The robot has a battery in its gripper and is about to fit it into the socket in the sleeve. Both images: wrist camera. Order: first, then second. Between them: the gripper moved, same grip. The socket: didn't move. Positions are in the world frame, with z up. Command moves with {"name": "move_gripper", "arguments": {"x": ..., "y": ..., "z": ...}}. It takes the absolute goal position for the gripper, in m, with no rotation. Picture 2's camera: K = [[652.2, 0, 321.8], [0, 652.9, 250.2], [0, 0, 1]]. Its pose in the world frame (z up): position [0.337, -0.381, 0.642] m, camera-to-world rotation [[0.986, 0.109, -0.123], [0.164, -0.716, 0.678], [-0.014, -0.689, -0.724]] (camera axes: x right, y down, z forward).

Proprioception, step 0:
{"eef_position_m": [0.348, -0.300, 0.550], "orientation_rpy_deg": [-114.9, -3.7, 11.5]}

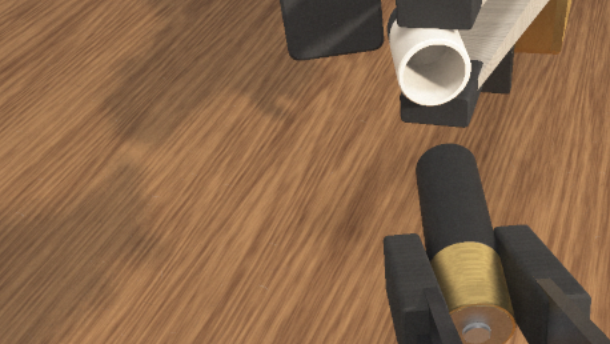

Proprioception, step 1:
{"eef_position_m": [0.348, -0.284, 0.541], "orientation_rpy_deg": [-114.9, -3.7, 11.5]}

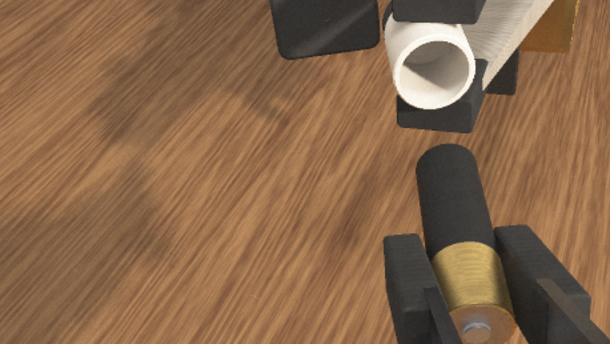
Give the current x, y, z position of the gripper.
[0.348, -0.284, 0.541]
